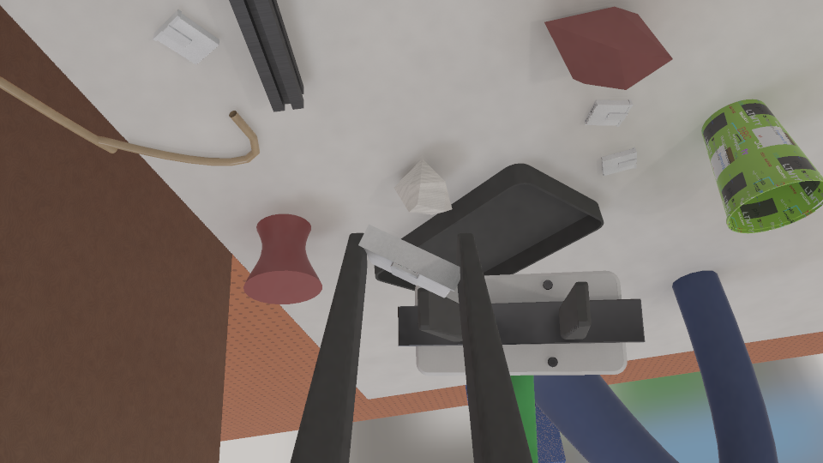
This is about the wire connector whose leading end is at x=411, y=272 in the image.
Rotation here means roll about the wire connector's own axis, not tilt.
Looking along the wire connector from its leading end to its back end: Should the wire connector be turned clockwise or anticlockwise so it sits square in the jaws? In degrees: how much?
clockwise, 25 degrees
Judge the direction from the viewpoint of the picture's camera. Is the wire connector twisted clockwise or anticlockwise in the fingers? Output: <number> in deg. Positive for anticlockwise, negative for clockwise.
-25
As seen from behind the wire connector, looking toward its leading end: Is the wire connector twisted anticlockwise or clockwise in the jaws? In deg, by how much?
clockwise, 25 degrees
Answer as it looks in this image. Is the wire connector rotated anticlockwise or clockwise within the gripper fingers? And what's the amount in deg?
clockwise, 25 degrees
